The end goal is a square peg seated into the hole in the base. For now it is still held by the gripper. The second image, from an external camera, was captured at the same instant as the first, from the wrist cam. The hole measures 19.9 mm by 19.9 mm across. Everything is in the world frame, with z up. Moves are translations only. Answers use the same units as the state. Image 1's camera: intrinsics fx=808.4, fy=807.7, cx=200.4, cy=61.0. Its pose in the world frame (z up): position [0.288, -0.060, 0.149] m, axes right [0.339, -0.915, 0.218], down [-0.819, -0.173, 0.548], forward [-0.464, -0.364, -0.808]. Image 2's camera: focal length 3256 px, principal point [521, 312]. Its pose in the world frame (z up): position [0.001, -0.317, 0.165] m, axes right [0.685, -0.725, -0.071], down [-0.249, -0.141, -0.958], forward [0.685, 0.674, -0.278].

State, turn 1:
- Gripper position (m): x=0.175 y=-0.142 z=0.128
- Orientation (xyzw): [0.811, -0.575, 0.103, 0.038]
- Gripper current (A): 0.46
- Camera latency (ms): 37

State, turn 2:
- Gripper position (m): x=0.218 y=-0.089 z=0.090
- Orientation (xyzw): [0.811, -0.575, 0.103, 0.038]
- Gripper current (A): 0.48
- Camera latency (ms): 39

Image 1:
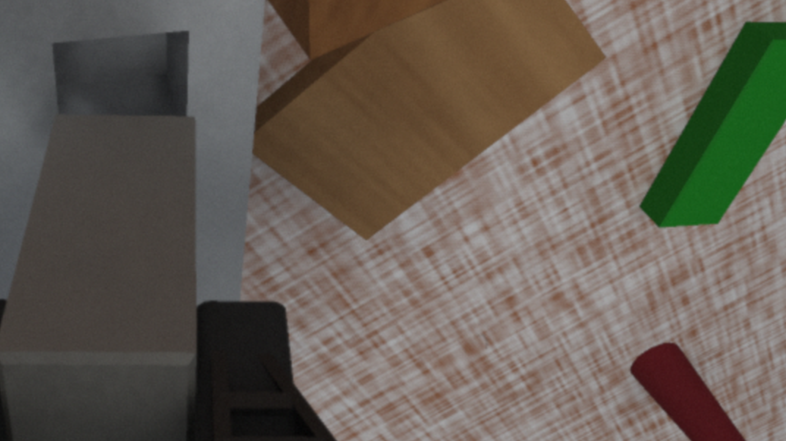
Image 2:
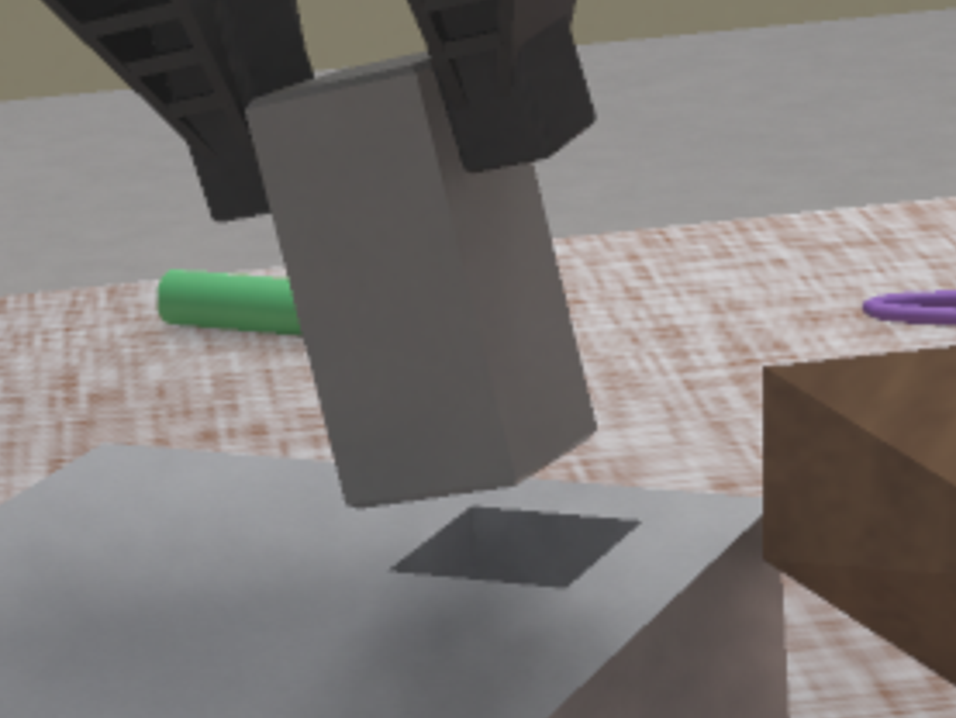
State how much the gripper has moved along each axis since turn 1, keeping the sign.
x=0.043 y=0.053 z=-0.038
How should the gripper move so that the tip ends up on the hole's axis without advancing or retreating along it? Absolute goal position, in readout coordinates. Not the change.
x=0.224 y=-0.088 z=0.090
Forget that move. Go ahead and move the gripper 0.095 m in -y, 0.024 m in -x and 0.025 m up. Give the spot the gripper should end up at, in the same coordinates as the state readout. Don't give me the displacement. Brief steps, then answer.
Now at x=0.218 y=-0.089 z=0.090
Move by x=-0.024 y=-0.095 z=0.025
x: 0.218 - 0.024 = 0.194
y: -0.089 - 0.095 = -0.184
z: 0.090 + 0.025 = 0.115
Answer: x=0.194 y=-0.184 z=0.115
